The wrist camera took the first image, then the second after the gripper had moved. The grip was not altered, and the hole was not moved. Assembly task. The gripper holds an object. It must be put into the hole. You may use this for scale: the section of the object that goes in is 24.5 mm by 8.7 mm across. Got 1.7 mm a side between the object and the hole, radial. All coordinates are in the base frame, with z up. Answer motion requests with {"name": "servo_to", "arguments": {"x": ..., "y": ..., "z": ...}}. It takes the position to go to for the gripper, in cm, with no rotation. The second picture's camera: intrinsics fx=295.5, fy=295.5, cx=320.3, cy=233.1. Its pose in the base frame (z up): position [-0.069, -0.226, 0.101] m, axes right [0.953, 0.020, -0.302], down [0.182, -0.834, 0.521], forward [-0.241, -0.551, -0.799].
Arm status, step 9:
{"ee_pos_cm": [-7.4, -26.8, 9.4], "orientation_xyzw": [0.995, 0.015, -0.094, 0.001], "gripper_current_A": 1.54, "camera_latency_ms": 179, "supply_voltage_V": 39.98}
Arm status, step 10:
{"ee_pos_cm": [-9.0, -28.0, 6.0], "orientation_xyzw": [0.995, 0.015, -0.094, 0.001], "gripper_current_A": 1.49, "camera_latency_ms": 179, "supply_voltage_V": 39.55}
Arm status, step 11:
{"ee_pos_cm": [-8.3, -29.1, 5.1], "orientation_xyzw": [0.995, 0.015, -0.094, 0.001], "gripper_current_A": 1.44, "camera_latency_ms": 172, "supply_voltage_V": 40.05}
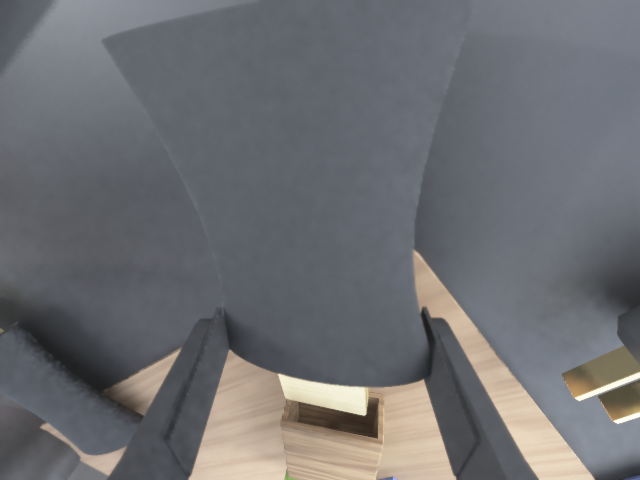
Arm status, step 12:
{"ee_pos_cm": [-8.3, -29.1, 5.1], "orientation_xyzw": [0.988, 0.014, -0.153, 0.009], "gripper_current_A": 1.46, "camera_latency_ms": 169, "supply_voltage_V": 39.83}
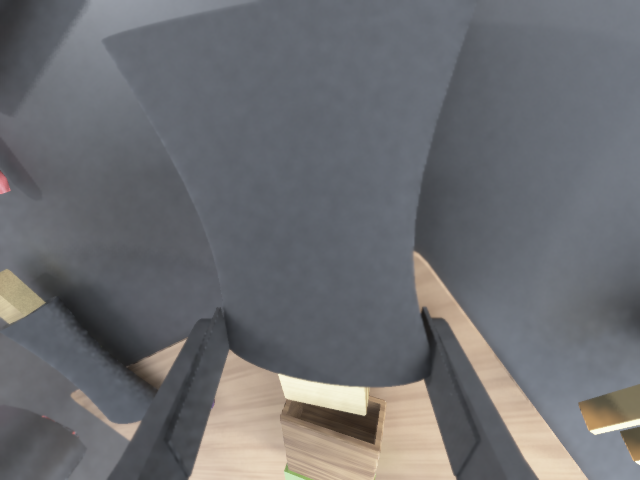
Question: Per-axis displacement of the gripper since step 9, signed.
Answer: [-0.9, -2.3, -4.3]

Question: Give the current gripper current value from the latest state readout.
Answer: 1.46 A

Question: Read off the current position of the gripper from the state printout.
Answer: [-8.3, -29.1, 5.1]

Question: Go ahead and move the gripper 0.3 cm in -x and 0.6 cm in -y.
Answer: {"name": "servo_to", "arguments": {"x": -8.6, "y": -29.7, "z": 5.1}}
